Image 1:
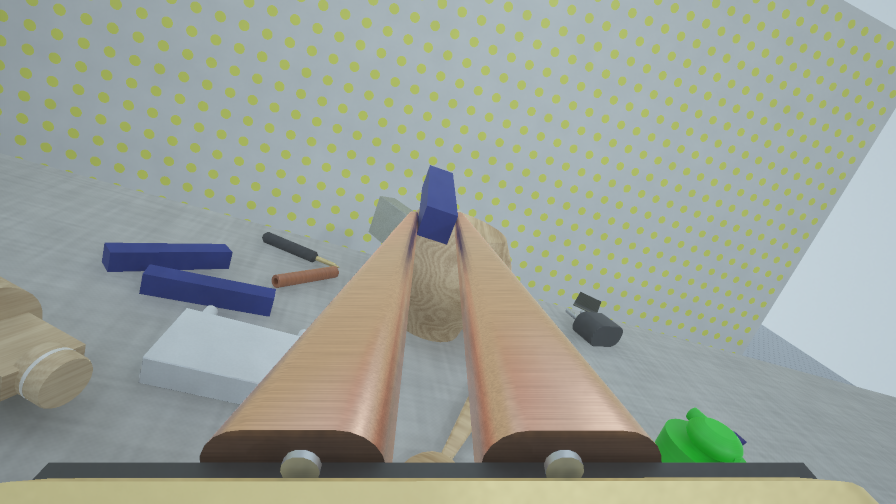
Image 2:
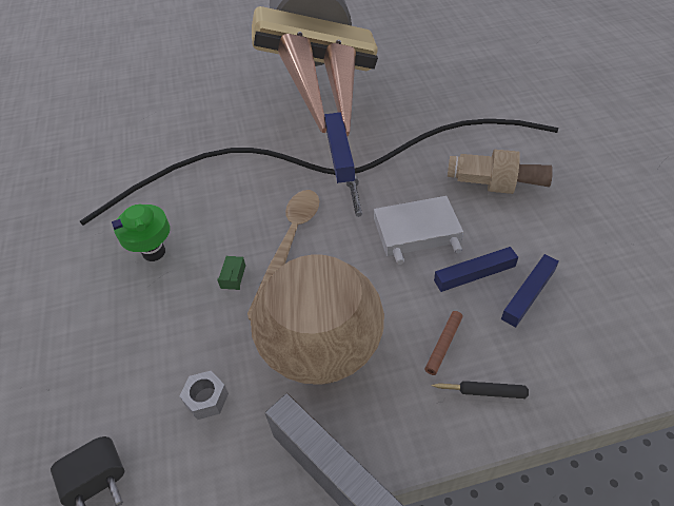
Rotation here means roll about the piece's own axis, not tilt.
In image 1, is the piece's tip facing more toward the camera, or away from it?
Away
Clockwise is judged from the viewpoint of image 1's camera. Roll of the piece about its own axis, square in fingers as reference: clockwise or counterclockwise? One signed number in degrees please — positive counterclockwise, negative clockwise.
-19
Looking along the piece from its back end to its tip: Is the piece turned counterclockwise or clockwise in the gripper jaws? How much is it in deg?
19 degrees clockwise
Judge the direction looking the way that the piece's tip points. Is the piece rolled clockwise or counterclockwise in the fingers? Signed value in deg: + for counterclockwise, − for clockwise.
-19
